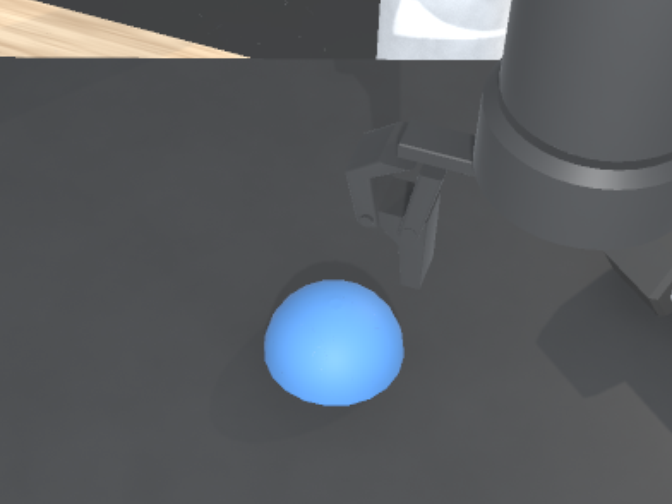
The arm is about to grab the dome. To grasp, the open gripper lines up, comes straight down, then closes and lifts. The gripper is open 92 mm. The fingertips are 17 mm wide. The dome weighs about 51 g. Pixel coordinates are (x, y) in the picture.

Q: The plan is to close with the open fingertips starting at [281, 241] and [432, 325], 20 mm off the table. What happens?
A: It slips out as the fingers close.
